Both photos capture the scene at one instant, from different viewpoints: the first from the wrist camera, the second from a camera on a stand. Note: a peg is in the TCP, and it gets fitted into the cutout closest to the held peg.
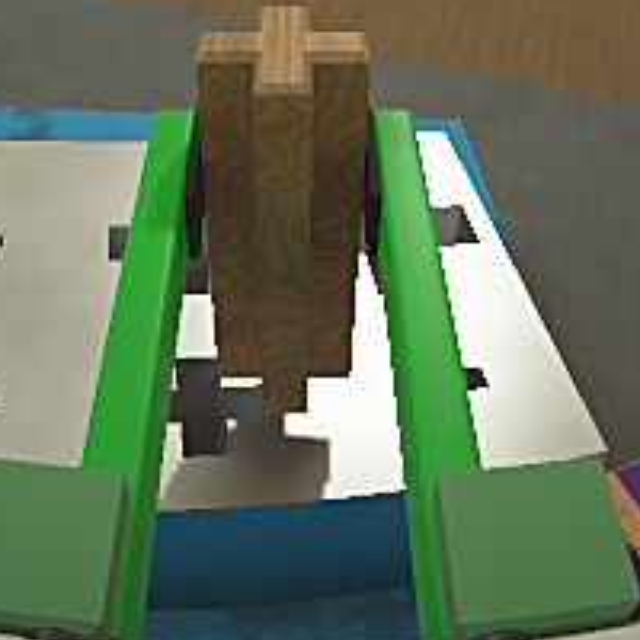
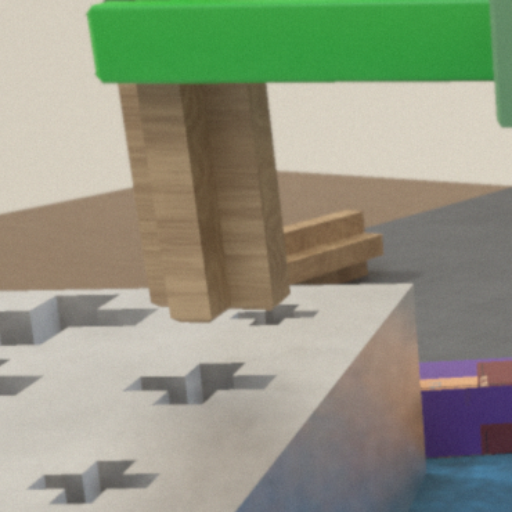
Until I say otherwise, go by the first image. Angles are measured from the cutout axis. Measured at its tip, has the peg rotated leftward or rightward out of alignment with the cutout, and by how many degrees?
Rightward, 4°

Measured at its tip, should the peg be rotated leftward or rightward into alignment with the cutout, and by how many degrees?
Leftward, 4°

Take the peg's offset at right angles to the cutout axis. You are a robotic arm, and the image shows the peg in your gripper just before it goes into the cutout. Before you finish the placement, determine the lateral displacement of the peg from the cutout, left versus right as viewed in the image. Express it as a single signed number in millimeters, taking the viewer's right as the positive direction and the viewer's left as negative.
+16.2 mm

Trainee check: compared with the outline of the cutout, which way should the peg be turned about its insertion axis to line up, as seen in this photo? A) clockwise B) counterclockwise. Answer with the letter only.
B

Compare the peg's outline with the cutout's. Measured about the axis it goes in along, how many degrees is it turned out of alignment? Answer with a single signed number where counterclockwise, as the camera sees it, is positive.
-9 degrees

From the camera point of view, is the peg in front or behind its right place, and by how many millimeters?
Behind, 2.5 mm
